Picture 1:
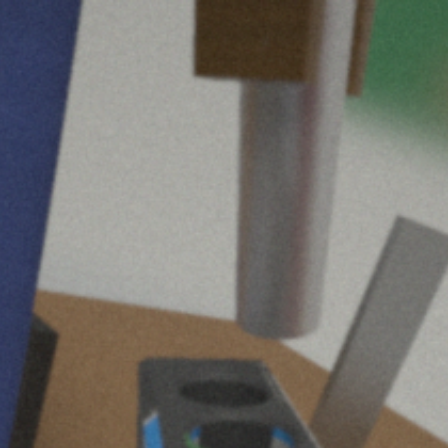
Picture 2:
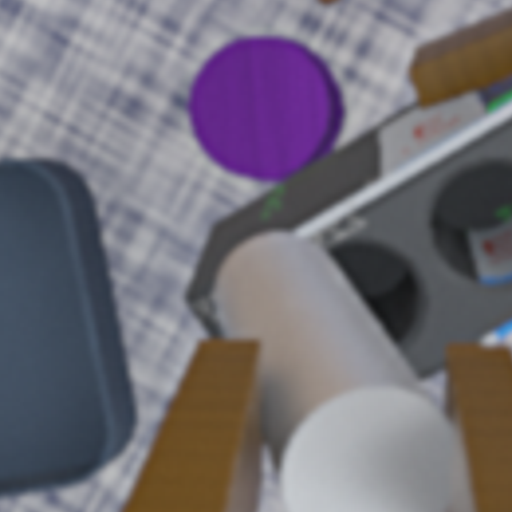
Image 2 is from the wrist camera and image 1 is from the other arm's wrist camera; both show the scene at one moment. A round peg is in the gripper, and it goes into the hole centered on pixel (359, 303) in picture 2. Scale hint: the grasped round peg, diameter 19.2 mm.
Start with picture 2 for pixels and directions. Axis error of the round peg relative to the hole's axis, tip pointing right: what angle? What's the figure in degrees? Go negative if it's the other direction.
-13
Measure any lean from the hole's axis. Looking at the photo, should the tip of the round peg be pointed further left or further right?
It should be pointed further right.
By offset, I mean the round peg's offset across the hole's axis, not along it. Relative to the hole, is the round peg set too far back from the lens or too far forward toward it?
Too far forward toward the lens, 5.6 mm.
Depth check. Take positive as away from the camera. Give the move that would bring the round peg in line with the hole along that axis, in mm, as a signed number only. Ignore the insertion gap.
+5.6
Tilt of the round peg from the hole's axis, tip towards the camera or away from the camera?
away
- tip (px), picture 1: (277, 319)
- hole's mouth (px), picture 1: (224, 388)
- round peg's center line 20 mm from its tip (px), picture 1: (283, 229)
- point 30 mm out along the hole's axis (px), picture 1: (234, 247)
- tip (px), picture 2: (277, 293)
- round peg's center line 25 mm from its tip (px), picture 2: (307, 350)
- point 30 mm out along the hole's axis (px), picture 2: (358, 377)
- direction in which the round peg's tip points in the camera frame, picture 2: [-0.20, -0.27, 0.94]
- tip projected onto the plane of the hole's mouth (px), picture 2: (283, 264)
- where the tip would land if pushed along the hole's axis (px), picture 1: (271, 379)
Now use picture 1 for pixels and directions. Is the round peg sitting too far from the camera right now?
Yes
